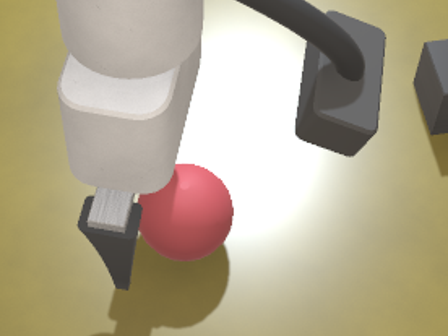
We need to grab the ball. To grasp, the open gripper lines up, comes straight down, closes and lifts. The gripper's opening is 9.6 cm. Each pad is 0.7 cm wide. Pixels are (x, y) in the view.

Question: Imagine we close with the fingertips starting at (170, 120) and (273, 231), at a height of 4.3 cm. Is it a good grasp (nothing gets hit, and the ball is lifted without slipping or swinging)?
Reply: No.
